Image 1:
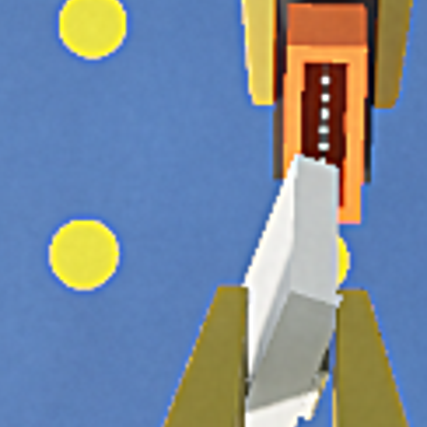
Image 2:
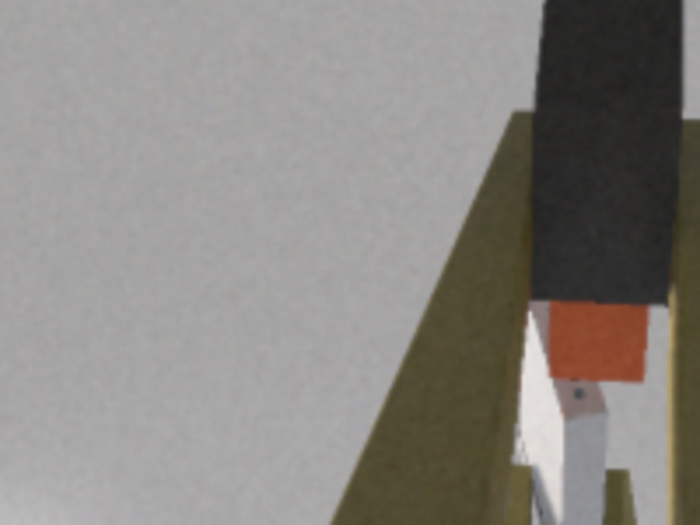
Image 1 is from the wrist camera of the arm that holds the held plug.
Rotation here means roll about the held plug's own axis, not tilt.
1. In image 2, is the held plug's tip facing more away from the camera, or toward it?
Toward
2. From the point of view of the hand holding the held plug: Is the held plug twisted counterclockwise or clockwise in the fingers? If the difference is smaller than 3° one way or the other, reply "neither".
Clockwise
